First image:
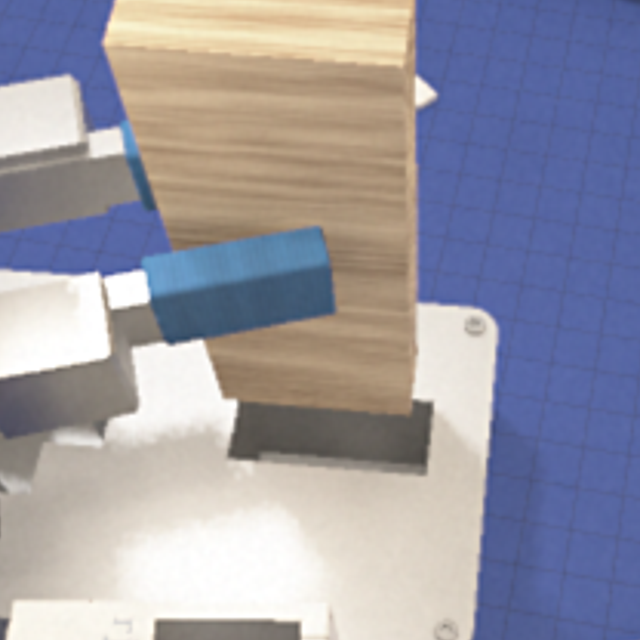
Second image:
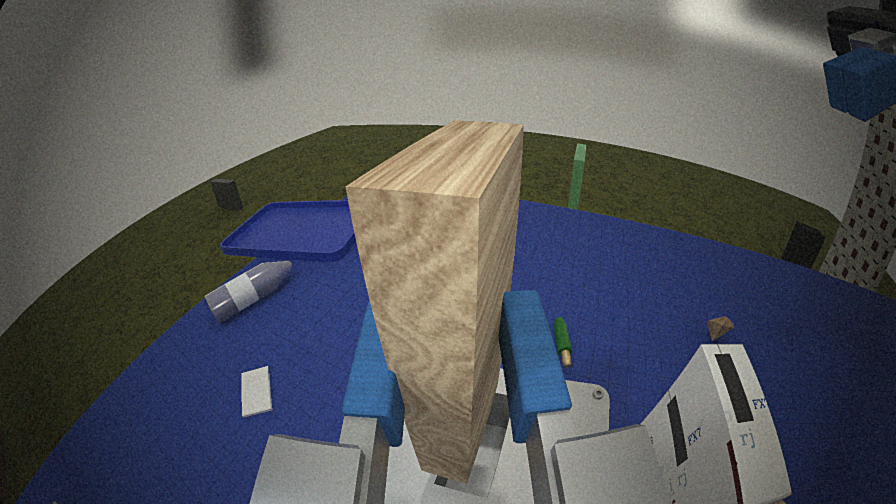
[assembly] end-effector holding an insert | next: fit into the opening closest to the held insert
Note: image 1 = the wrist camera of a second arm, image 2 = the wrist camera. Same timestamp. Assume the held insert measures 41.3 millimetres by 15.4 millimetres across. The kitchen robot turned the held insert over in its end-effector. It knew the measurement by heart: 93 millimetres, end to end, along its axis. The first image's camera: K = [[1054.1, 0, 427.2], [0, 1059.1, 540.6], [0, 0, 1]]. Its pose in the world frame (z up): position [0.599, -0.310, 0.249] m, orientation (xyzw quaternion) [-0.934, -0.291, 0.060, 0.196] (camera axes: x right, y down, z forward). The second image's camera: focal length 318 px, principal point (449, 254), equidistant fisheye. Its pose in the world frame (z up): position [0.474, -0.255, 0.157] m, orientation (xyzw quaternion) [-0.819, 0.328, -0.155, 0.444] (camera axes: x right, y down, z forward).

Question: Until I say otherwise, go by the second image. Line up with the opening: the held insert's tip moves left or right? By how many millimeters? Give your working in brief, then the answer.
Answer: Lower end at (463, 425), opening at (478, 438)
Gap along the axis ≈ 13.3 mm
Pushed straight in, it lands at (463, 439)
Its miss has a component of 14.9 px left
Scale that way ≈ 2.61 px/mm
Offset = 14.9 / 2.61 = 5.7 mm
Final answer: 5.7 mm right
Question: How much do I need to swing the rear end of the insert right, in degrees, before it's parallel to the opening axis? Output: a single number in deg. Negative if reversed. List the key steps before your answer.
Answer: Lower end at (463, 425)
50 mm back along its center line: (463, 333)
If it were straight, that would be at (462, 333)
The difference has a component of 1.3 px right
At about 4.3 px/mm, that's 1.3 / 4.3 = 0.3 mm
Its rear end leans asin(0.3 / 50) = 0° that way
Final answer: 0
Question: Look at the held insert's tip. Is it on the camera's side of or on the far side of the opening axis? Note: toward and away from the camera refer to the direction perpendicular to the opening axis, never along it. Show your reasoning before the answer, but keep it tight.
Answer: The second image: lower end at (463, 425), opening at (478, 438)
The first image: lower end at (321, 377), opening at (331, 429)
Let g be the gap along the axis, d the offset away from the second image's camera, and s the offset to the right in the second image
s ≈ -5.7 mm
In the second image it looks 4.3 mm out along the axis: 0.39 g + 0.92 d + 0.05 s = 4.3
In the first image it looks 11.6 mm out along the axis: 0.5 g - 0.03 d - 0.86 s = 11.6
Solving: g = 13.4 mm, d = -0.7 mm
Final answer: Camera's side
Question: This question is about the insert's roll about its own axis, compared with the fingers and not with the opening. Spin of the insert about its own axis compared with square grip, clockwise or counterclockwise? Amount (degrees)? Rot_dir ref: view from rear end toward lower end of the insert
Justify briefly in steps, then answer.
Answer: Across its lower end, its midline runs from (442, 420) to (484, 430)
Square in the fingers, that would run from (441, 426) to (484, 424)
So it's rolled about 19° clockwise
Final answer: 19 degrees clockwise
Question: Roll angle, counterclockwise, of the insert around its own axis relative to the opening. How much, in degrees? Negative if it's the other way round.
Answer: 0
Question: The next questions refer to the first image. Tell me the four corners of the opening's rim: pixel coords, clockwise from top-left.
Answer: (240, 384), (434, 400), (426, 476), (226, 459)
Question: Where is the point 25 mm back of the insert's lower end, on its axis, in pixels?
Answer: (309, 308)
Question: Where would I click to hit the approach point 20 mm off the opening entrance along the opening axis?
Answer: (324, 382)
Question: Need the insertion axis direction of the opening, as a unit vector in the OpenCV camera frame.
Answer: [0.00, 0.40, 0.92]
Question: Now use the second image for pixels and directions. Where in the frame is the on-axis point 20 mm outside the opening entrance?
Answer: (480, 416)
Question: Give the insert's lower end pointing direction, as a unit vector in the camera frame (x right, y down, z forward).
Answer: [0.03, 0.83, 0.56]
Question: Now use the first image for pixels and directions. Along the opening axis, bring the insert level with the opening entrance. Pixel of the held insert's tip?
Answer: (326, 408)
